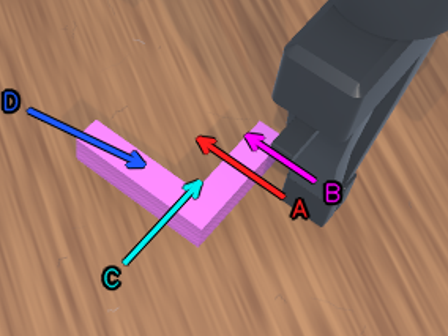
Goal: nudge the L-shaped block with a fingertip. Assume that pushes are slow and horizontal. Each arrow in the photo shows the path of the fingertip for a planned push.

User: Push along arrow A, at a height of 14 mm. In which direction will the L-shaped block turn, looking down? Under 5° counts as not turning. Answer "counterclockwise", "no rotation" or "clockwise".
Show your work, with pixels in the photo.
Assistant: The push goes from [282, 196] to [199, 139].
In the photo, it goes mostly left.
The center of mass is at [183, 178].
The push's line passes above the center of mass.
Pushing left, above the center of mass, turns it counterclockwise.
Answer: counterclockwise
